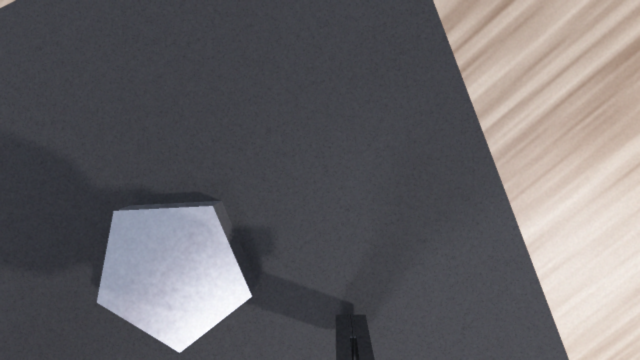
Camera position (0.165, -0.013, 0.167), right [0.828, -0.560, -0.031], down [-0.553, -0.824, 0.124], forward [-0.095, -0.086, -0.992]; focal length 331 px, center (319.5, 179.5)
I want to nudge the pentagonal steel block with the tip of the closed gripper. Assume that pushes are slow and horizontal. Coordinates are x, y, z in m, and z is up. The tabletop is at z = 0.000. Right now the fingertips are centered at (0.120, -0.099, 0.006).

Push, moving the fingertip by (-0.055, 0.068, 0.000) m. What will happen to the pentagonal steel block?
It slides along with almost no turn.
